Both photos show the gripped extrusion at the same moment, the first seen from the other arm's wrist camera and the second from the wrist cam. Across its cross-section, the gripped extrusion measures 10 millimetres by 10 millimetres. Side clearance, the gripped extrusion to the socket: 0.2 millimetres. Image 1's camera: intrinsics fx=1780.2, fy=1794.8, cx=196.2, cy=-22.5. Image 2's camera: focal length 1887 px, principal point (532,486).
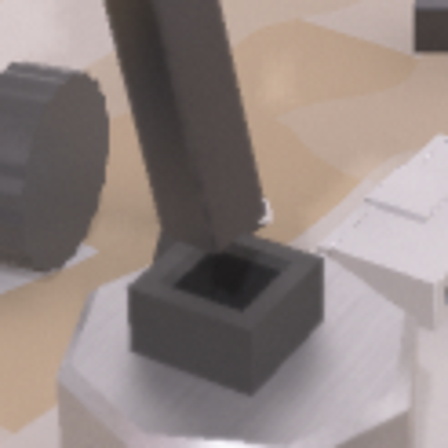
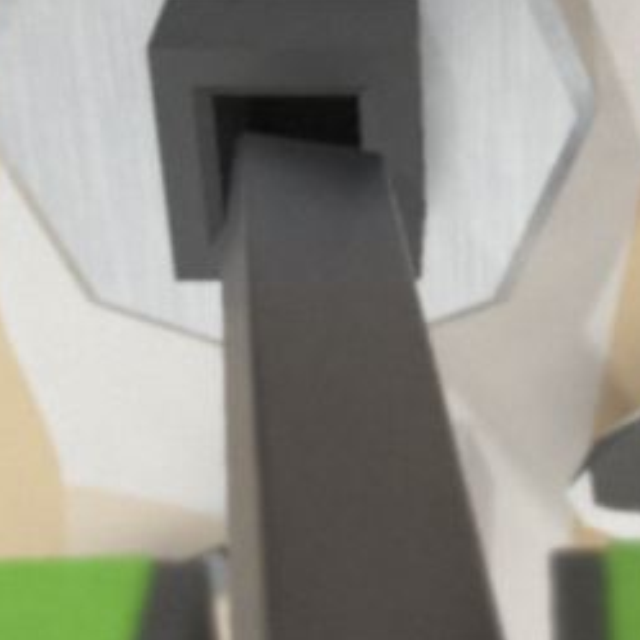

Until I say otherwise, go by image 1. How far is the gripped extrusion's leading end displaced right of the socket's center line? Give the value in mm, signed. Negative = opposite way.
-1.3

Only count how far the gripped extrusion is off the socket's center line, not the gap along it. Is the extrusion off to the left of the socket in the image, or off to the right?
It's off to the left.

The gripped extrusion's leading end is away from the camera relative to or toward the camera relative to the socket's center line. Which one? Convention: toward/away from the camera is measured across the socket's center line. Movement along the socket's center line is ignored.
away

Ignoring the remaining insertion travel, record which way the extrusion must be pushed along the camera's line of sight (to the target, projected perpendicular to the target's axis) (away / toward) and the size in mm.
Toward, 0.8 mm

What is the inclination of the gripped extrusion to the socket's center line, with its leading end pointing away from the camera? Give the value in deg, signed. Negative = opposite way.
1.1

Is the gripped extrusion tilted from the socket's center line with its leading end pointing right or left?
right

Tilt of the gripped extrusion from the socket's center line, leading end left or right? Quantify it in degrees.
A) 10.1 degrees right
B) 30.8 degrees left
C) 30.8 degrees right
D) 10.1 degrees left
A

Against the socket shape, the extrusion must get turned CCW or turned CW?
CCW

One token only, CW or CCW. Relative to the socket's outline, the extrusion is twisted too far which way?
CW
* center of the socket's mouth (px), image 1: (226,271)
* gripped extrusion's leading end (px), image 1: (214,223)
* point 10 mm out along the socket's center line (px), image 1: (224,203)
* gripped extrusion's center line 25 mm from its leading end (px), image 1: (173,49)
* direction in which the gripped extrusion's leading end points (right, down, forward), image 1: [0.20, 0.88, 0.43]
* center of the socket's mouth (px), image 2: (289,168)
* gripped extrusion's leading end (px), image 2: (302,212)
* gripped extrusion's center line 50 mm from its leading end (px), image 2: (354,611)
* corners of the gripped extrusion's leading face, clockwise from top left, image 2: (238,131), (387,153), (363,289), (219,270)
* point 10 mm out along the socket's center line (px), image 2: (275,236)
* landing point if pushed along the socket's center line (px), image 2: (310,167)
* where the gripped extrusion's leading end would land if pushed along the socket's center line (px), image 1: (215,268)
